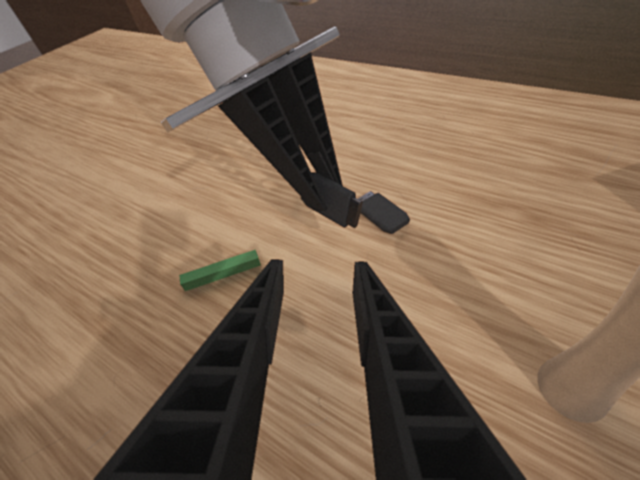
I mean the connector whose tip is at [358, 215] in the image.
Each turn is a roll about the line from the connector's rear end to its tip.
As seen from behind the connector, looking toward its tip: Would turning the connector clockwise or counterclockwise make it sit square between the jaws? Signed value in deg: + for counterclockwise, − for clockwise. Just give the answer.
-19
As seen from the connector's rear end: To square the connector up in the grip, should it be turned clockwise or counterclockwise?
clockwise
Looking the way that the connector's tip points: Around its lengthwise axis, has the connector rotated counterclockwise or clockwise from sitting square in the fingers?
counterclockwise
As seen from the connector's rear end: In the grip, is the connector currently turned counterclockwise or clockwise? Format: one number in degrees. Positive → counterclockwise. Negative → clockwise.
19
